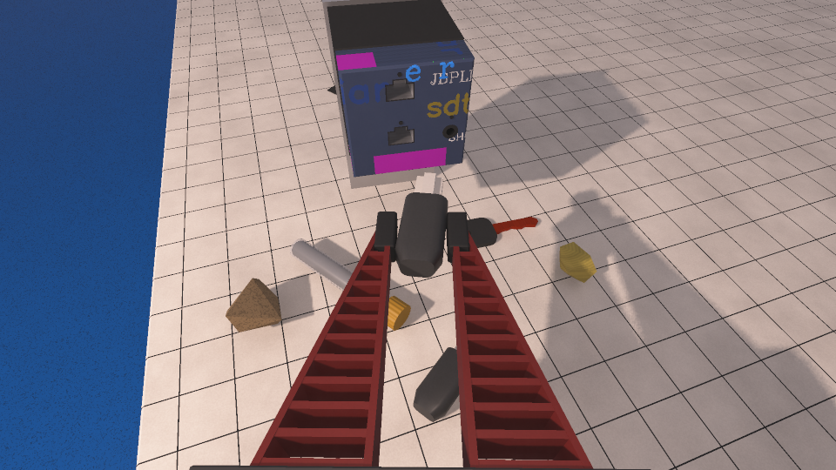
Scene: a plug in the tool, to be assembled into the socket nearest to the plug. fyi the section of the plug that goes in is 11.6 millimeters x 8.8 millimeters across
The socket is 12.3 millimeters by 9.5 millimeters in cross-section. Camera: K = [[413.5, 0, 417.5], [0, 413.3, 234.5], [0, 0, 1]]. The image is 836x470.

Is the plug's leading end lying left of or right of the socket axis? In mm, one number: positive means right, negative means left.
6.6

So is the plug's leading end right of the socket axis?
Yes

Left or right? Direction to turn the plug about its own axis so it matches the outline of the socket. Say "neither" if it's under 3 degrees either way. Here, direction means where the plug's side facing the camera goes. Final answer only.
neither

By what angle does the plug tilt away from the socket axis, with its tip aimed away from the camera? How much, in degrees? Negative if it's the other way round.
7

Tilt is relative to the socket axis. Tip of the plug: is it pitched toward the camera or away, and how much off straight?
Away, 7°

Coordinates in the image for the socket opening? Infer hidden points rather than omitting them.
(401, 137)

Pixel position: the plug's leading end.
(430, 182)

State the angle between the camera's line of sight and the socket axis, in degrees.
37

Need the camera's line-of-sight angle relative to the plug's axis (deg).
40

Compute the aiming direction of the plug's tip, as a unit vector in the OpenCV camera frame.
[0.12, -0.73, 0.67]

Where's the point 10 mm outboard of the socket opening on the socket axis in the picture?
(404, 149)

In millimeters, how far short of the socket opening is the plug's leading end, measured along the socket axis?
35.6 mm

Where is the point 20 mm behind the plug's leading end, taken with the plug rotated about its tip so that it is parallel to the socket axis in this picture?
(440, 213)

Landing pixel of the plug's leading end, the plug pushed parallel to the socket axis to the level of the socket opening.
(414, 135)
